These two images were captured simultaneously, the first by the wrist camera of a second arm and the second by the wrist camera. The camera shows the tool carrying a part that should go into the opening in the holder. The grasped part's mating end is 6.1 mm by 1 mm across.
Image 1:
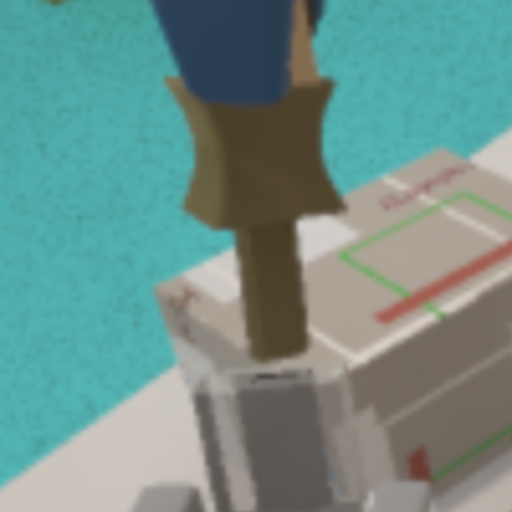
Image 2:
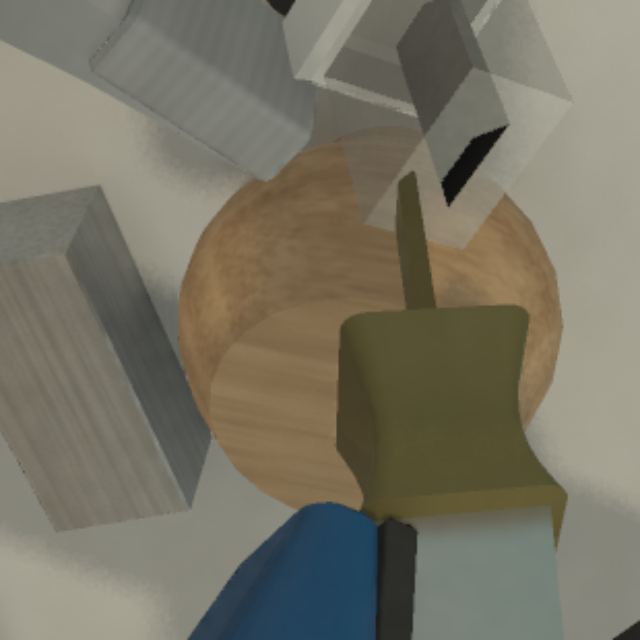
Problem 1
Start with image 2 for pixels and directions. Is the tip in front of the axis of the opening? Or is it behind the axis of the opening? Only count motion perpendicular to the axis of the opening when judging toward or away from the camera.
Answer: In front
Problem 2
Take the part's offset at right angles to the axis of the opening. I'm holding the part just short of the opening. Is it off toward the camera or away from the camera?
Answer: It's off toward the camera.
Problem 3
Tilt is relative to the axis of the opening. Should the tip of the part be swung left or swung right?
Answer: It should be swung left.
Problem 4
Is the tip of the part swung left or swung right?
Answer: It's swung right.
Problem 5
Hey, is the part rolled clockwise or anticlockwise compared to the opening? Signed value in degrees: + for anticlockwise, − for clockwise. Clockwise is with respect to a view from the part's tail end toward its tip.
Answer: 27
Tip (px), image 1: (282, 357)
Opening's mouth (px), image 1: (271, 375)
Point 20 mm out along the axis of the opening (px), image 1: (235, 176)
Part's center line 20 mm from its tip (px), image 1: (258, 152)
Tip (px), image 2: (403, 200)
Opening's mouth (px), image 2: (467, 163)
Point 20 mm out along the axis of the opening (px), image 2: (550, 397)
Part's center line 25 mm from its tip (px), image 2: (452, 540)
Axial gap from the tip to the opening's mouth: 2.9 mm
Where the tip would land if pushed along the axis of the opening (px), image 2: (394, 169)
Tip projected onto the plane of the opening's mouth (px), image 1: (287, 386)
